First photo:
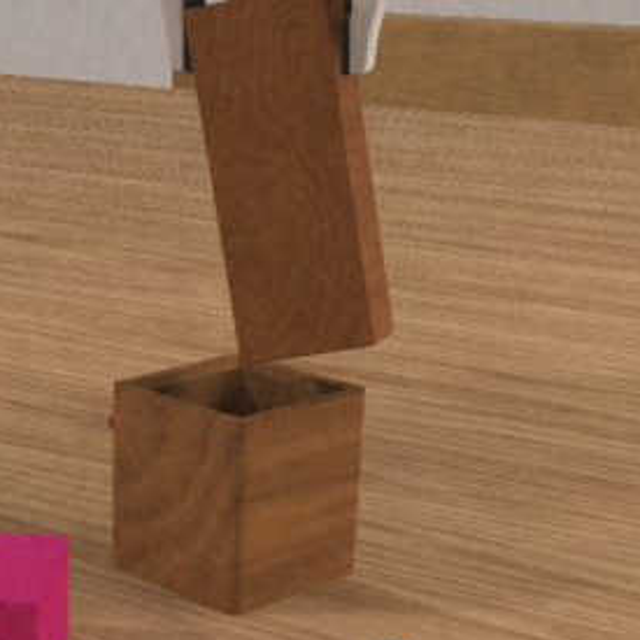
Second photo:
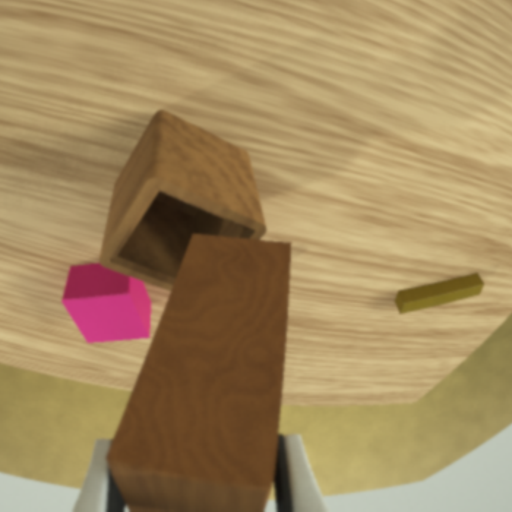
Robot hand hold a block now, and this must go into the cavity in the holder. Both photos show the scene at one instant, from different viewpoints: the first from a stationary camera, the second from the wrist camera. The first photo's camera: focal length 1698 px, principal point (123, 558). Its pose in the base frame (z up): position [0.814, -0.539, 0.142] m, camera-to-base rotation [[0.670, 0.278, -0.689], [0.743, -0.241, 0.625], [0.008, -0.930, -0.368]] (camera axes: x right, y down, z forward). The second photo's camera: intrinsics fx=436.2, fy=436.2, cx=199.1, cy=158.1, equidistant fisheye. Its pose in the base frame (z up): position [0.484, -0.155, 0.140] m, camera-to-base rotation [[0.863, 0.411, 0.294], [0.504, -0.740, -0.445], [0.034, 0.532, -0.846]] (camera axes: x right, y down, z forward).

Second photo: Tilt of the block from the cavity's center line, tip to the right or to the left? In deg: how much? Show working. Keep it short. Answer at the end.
Tip at (240, 275)
50 mm back along its center line: (214, 397)
If it were straight, that would be at (258, 410)
The difference has a component of 43.6 px to the left
At about 3.92 px/mm, that's 43.6 / 3.92 = 11.1 mm
Its tail end leans asin(11.1 / 50) = 13° that way, so its tip points to the right
Answer: 13° right

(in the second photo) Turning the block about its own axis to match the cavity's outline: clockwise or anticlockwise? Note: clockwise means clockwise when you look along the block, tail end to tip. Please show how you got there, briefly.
Across its tip, its midline runs from (196, 270) to (284, 279)
Matched to the cavity, that would run from (202, 252) to (276, 295)
So it's rolled about 32° anticlockwise
Answer: clockwise

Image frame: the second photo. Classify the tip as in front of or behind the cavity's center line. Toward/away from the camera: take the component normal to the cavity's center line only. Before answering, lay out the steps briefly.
The second photo: tip at (240, 275), cavity at (180, 247)
The first photo: tip at (319, 348), cavity at (238, 385)
Let g be the gap along the axis, d the offset away from the second photo's camera, and s the offset to the right in the second photo
s ≈ 19.8 mm
In the second photo it looks 9.6 mm out along the axis: 0.69 g + 0.72 d - 0.07 s = 9.6
In the first photo it looks 9.3 mm out along the axis: 0.96 g - 0.27 d - 0.05 s = 9.3
Solving: g = 11.8 mm, d = 3.9 mm
Answer: behind

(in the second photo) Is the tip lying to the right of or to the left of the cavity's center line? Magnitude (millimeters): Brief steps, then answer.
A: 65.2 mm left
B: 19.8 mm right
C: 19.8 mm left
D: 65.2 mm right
Tip at (240, 275), cavity at (180, 247)
Gap along the axis ≈ 11.7 mm
Pushed straight in, it lands at (236, 251)
Its miss has a component of 56.3 px to the right
Scale that way ≈ 2.84 px/mm
Offset = 56.3 / 2.84 = 19.8 mm
Answer: B

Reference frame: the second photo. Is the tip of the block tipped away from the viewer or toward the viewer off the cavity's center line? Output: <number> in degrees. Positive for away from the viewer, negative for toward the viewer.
8

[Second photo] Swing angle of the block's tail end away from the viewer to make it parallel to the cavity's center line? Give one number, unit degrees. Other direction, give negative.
8
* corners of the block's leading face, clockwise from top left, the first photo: (244, 365), (271, 351), (391, 333), (372, 346)
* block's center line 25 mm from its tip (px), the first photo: (303, 243)
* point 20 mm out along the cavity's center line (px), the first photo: (241, 305)
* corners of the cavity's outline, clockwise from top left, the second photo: (158, 194), (248, 232), (198, 290), (116, 259)
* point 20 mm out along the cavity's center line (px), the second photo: (180, 290)
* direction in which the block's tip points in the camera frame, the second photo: [0.20, -0.41, 0.89]
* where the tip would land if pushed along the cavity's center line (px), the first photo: (317, 396)
